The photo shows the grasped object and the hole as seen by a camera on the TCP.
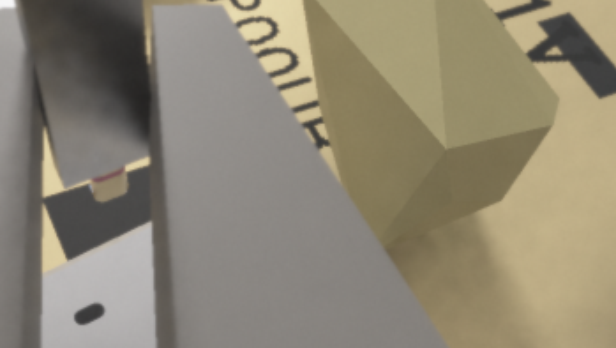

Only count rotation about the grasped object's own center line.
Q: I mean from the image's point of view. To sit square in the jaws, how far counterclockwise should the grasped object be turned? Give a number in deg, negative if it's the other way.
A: -21

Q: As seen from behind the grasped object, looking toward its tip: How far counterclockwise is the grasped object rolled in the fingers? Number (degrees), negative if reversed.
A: +21

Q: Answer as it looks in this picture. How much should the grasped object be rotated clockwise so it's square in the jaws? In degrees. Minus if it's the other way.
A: +21

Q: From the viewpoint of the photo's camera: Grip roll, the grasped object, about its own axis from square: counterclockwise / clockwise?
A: counterclockwise
